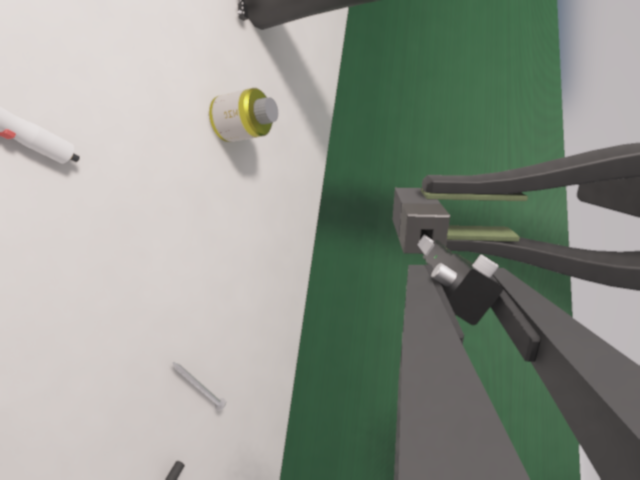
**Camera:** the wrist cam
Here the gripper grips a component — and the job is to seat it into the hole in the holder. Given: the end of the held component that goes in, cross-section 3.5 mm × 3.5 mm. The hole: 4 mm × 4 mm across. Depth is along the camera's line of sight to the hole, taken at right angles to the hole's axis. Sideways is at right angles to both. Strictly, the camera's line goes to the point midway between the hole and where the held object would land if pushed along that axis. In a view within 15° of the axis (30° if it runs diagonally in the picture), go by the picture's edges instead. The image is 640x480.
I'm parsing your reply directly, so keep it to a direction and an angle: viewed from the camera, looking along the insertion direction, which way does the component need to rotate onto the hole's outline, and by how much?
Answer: counterclockwise 31°
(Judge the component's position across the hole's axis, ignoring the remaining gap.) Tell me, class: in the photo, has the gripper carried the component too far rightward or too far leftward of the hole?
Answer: It has carried it too far leftward.
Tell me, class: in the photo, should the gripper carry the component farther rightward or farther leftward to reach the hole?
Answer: It should carry it farther rightward.
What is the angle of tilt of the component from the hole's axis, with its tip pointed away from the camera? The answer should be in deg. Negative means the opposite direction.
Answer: 11
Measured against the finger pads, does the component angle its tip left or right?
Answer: Right
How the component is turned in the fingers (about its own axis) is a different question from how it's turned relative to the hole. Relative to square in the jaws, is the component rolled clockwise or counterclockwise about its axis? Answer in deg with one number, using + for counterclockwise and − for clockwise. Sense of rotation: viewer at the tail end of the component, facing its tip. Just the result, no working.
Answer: -31
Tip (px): (425, 243)
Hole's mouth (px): (426, 235)
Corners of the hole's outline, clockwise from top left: (420, 229), (433, 229), (432, 241), (419, 240)
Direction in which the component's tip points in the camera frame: [0.11, -0.16, 0.98]
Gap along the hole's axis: 6.6 mm
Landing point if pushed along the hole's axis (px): (421, 235)
